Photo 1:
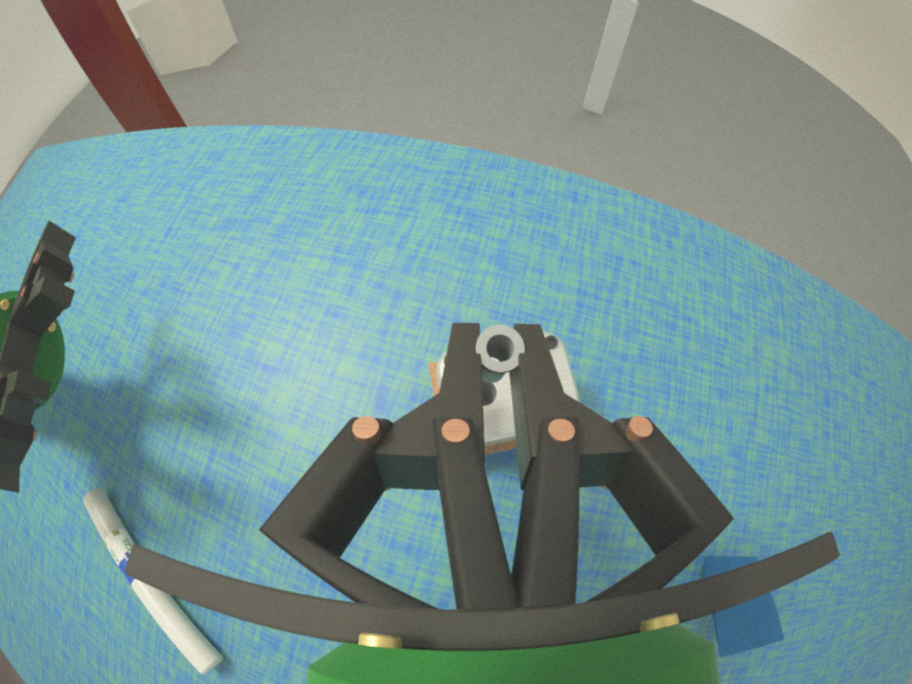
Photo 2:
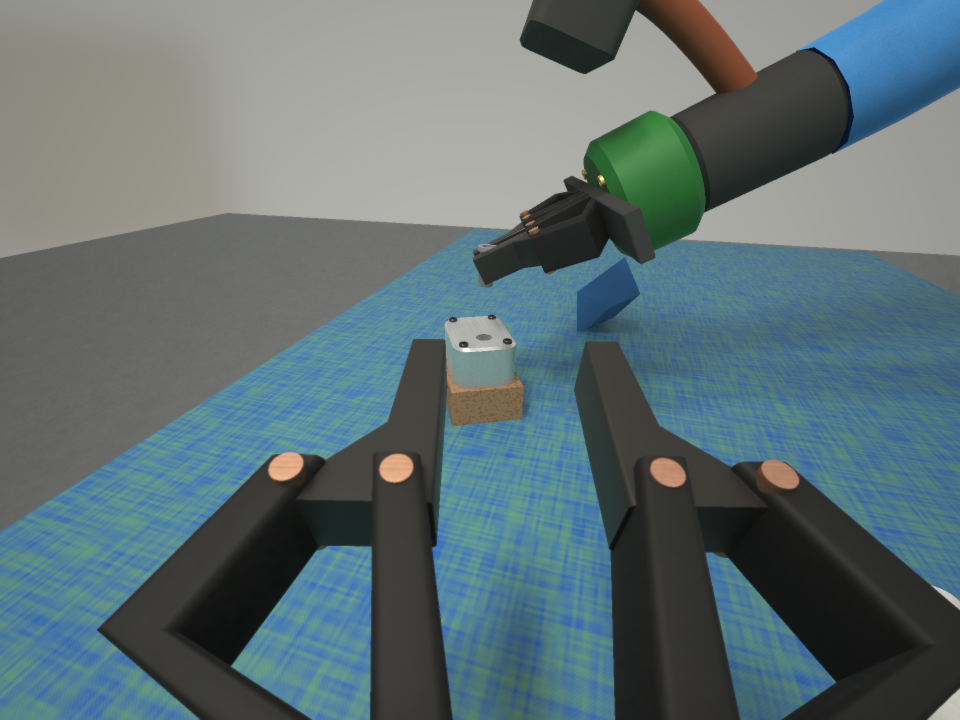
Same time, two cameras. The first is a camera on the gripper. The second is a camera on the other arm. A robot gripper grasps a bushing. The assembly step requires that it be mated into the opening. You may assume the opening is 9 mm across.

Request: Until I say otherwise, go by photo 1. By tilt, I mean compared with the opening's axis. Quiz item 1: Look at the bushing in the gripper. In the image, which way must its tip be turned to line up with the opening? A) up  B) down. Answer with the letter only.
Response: B
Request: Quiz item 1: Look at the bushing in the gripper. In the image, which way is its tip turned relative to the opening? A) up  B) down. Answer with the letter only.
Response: A
